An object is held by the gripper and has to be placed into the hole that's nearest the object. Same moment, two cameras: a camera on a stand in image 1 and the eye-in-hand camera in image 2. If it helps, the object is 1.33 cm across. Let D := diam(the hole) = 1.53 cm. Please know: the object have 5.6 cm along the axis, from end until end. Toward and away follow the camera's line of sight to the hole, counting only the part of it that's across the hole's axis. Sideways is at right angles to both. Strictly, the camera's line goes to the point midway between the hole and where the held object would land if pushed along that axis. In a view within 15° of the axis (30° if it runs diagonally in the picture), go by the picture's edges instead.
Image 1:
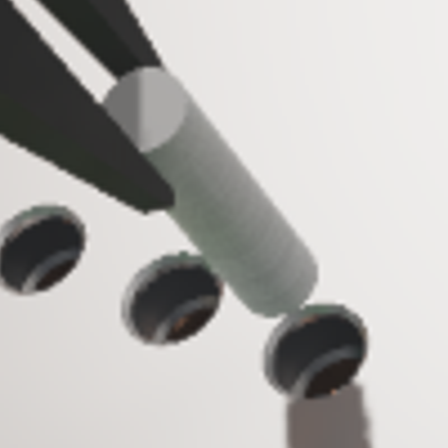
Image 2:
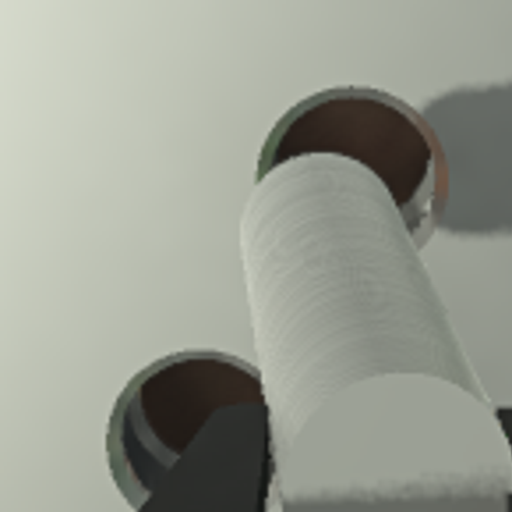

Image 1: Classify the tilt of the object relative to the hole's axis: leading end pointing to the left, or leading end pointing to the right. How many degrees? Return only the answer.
3 degrees right
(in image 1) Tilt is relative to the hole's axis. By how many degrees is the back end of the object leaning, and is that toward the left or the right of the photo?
3°, toward the left.
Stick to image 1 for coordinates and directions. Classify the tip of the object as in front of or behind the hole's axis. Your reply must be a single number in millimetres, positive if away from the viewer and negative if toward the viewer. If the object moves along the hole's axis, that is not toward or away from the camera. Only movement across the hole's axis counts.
+2.1
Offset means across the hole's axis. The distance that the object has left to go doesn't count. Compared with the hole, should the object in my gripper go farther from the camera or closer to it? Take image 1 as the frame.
It should go closer to the camera.
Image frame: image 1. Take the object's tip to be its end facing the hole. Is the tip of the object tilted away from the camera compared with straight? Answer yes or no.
yes
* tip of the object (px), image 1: (277, 278)
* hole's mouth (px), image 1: (315, 351)
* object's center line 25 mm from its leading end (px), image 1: (220, 207)
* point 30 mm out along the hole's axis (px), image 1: (251, 250)
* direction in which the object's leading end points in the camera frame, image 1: [0.39, 0.45, 0.80]
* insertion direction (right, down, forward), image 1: [0.38, 0.54, 0.75]
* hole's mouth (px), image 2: (352, 182)
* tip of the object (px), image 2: (319, 232)
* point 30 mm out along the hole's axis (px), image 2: (345, 270)
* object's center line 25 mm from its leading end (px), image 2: (347, 322)
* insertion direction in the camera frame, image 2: [0.01, -0.07, 1.00]
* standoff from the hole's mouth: 18.1 mm
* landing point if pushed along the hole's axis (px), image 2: (326, 182)
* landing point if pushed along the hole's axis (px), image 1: (315, 338)
